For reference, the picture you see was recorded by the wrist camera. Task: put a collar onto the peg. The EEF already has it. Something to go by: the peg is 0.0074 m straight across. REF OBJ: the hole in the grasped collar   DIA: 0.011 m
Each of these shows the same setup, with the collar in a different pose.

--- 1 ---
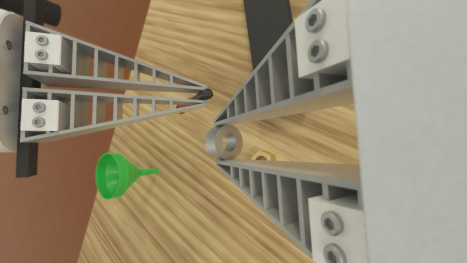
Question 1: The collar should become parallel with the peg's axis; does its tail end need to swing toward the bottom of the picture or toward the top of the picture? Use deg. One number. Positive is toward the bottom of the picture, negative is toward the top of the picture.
-4
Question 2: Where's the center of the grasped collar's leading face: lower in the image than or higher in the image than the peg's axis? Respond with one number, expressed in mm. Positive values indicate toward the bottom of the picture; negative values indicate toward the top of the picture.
33.0
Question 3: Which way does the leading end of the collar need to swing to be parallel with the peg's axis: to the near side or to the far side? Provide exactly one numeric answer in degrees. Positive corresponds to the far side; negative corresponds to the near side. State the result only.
11

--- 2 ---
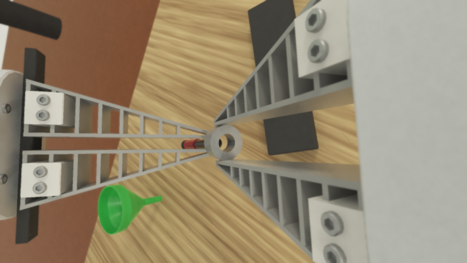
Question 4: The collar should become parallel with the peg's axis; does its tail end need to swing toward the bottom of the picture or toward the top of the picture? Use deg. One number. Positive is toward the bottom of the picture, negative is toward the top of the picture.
-4
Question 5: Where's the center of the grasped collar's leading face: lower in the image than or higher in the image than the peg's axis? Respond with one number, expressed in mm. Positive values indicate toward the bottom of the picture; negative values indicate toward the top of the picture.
-0.5
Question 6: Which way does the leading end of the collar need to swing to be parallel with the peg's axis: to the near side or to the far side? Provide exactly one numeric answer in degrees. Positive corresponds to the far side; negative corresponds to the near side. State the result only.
0
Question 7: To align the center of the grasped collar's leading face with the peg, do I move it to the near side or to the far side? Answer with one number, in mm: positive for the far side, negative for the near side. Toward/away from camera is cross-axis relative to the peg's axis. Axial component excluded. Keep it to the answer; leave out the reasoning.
0.0

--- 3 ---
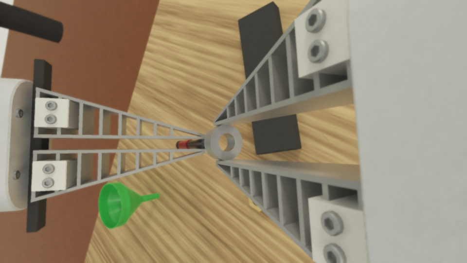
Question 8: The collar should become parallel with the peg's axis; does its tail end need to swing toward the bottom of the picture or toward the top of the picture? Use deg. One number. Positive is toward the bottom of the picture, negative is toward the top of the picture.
0
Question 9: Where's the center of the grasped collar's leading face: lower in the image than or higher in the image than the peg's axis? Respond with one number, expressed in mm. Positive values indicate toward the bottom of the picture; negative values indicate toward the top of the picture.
0.0
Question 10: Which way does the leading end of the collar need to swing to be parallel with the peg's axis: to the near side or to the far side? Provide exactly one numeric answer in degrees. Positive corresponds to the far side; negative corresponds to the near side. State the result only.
0
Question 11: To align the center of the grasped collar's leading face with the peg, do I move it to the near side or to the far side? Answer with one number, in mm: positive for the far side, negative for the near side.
0.0

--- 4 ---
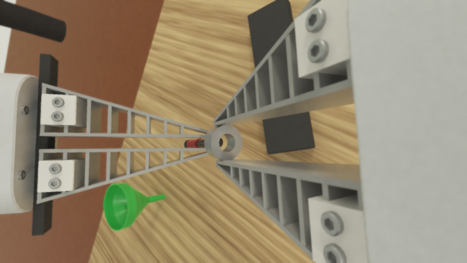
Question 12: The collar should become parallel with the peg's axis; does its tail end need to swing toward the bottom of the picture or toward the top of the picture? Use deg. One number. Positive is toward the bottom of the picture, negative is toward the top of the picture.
-3
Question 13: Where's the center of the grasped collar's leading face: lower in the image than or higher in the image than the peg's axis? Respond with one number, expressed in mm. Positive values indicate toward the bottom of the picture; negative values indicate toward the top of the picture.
0.1
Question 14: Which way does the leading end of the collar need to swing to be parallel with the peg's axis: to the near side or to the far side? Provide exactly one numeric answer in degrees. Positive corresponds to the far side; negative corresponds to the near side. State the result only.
2
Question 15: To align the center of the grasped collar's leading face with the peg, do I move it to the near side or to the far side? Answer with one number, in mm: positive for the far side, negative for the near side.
4.7

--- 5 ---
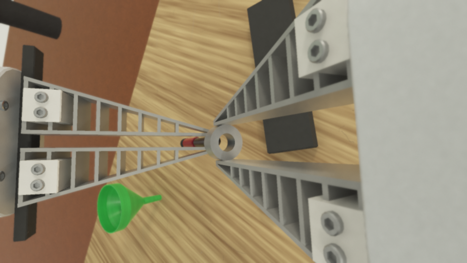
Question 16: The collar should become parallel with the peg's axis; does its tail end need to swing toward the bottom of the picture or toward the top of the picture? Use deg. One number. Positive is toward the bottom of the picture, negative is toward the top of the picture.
-1
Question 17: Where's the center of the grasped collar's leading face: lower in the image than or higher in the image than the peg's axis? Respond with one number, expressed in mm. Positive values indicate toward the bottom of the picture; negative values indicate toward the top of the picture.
1.2
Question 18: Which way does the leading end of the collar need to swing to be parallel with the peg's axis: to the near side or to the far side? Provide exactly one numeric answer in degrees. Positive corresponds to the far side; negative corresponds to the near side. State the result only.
0
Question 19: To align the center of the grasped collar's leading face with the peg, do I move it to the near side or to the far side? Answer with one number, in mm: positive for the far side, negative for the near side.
-0.9
